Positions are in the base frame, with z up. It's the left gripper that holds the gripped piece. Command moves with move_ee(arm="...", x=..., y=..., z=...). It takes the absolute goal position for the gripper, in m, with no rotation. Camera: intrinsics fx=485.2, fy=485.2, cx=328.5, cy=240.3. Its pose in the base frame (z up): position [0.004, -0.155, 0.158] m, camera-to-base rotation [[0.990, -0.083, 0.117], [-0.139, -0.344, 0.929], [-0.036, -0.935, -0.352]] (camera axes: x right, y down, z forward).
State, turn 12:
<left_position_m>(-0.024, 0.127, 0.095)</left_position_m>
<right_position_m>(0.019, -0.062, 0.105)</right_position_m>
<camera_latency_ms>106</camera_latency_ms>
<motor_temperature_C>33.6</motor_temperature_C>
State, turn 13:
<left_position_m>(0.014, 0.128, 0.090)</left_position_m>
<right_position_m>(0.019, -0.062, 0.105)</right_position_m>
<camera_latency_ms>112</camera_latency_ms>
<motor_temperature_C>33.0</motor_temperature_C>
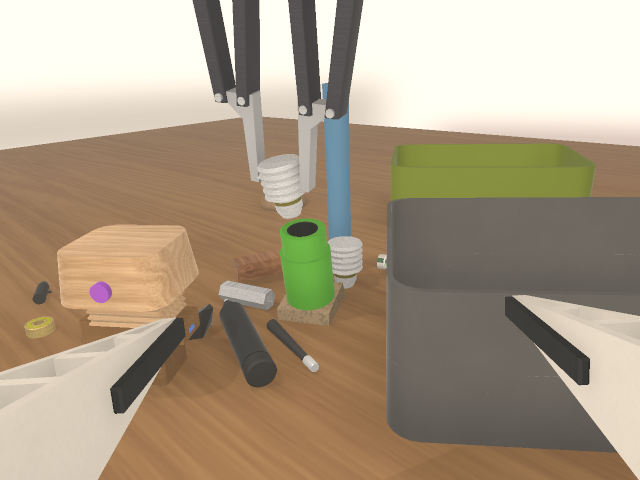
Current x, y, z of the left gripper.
(0.014, 0.128, 0.090)
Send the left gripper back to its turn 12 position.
move_ee(arm="left", x=-0.024, y=0.127, z=0.095)
